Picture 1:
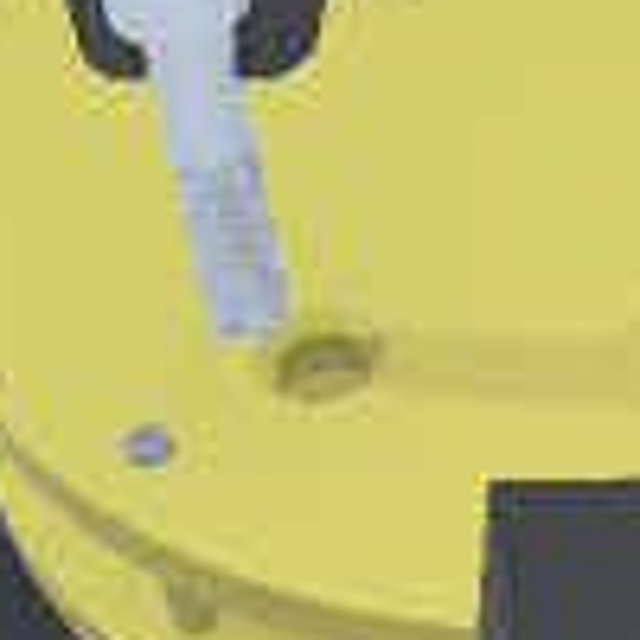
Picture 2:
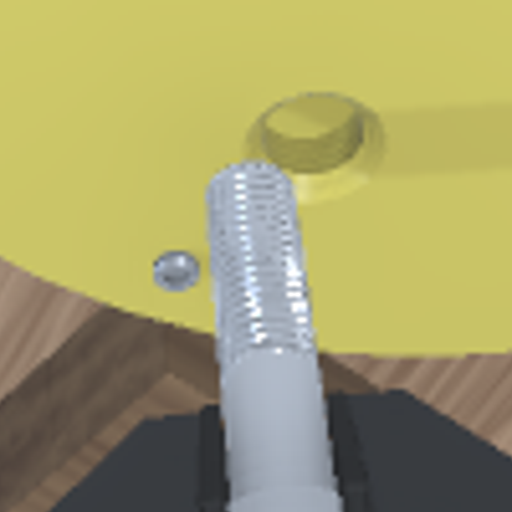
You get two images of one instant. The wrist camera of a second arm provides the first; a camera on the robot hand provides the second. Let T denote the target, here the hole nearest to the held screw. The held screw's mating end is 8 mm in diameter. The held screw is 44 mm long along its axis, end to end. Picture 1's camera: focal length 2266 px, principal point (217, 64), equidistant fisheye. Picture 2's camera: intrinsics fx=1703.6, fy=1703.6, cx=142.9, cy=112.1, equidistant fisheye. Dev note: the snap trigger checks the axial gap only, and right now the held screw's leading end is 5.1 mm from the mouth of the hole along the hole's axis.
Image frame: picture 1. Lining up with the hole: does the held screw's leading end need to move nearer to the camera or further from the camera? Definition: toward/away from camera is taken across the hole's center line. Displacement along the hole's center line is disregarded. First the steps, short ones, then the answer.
Picture 1: leading end at (247, 313), hole at (319, 354)
Picture 2: leading end at (249, 192), hole at (315, 149)
Let g be the gap along the axis, d the offset away from picture 1's camera, and s the offset to the right in picture 1
s ≈ -5.9 mm
In picture 1 it looks 5.1 mm out along the axis: 0.7 g + 0.71 d + 0.01 s = 5.1
In picture 2 it looks 2.8 mm out along the axis: 0.66 g - 0.73 d - 0.19 s = 2.8
Solving: g = 5.1 mm, d = 2.3 mm
Final answer: Nearer
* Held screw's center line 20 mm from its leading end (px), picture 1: (213, 154)
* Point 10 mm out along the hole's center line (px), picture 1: (305, 279)
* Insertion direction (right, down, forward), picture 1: [0.16, 0.77, 0.61]
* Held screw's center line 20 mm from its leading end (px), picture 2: (268, 362)
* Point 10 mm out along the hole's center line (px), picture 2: (327, 225)
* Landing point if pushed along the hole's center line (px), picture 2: (245, 154)
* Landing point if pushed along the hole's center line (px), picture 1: (255, 350)
